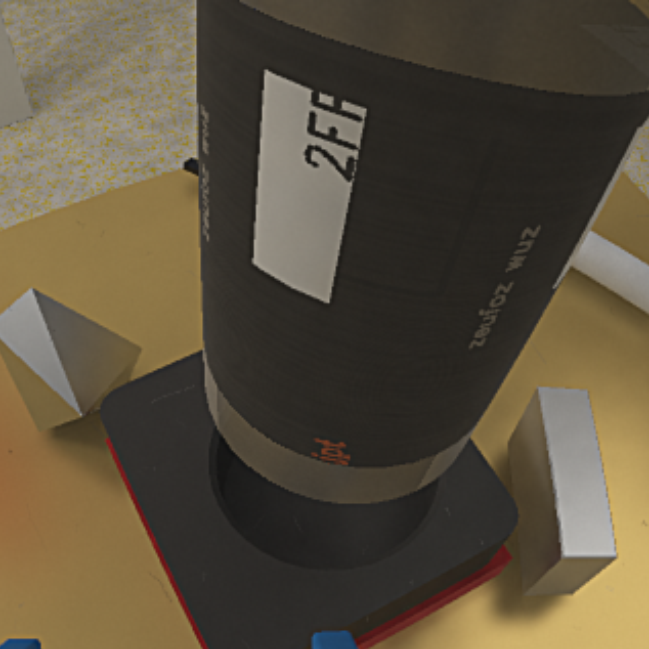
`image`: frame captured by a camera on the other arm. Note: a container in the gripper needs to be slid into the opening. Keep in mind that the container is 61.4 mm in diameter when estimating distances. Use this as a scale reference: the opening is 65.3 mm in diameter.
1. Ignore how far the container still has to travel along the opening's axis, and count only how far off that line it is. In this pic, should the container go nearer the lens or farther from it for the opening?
Farther

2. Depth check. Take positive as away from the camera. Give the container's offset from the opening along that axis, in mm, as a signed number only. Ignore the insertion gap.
-5

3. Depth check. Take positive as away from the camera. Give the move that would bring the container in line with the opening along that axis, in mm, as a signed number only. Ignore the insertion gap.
+5

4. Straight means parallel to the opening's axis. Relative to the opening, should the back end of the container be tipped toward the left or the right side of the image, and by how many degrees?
Toward the left side, 5 degrees

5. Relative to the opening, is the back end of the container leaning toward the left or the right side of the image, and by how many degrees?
Toward the right side, 5 degrees

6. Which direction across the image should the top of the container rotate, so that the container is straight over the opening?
Left

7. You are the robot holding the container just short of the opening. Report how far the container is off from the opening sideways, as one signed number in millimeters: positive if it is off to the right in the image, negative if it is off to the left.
+2 mm
